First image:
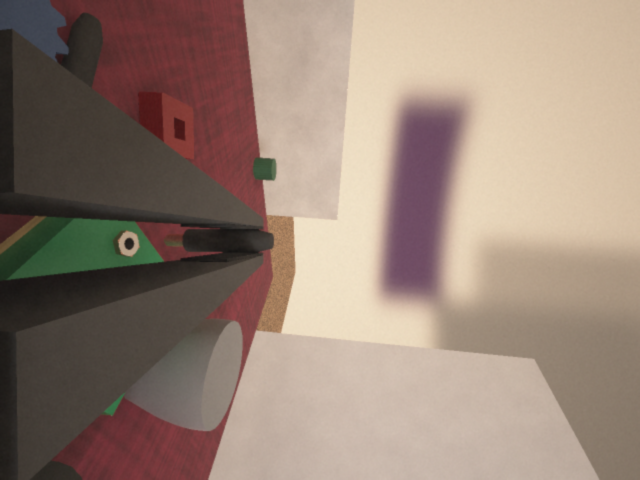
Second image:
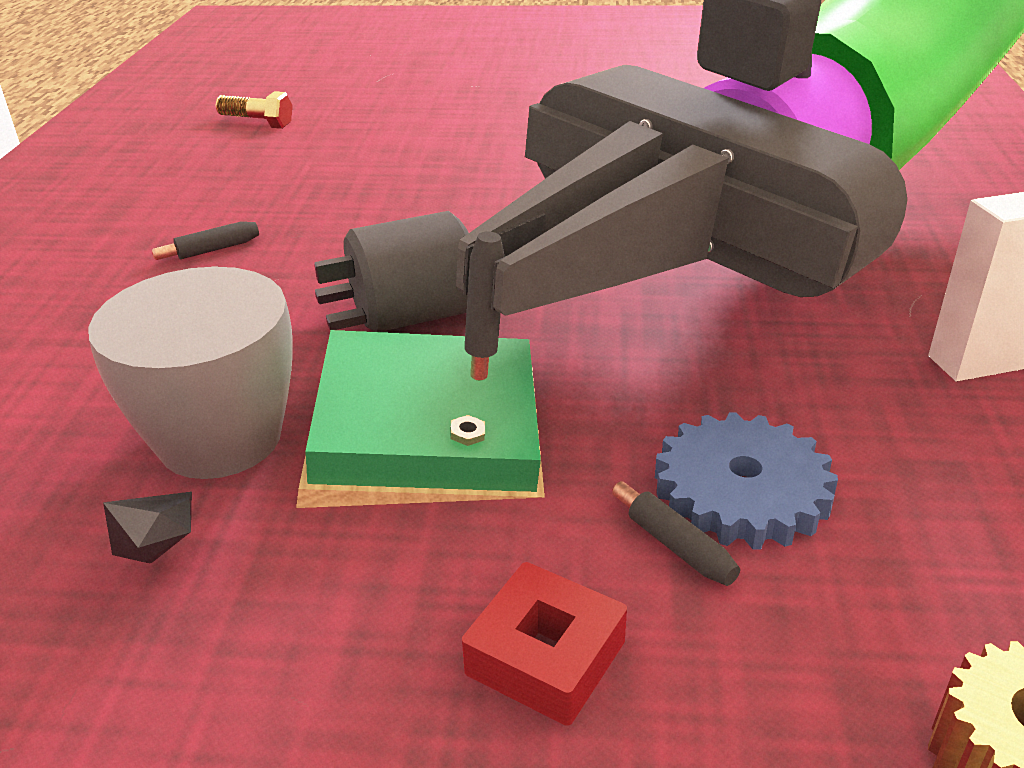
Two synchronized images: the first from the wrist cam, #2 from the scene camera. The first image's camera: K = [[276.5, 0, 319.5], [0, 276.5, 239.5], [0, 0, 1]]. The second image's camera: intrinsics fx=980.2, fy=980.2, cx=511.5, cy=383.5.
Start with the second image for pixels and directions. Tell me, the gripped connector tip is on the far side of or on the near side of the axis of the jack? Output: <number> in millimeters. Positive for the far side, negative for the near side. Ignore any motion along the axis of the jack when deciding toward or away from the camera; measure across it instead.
-0.2
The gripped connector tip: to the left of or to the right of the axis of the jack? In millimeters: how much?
2.4 mm right
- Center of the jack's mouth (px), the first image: (129, 243)
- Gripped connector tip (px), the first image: (166, 240)
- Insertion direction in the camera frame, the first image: [-0.99, -0.01, 0.13]
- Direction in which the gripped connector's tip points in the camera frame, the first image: [-0.99, -0.01, 0.13]
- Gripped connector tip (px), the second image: (478, 377)
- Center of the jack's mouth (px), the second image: (467, 427)
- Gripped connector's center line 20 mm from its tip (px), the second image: (482, 323)
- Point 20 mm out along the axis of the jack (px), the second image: (471, 377)
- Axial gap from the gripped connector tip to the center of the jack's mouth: 20.4 mm
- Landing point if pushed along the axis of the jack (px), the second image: (475, 427)
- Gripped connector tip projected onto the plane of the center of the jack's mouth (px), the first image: (126, 239)
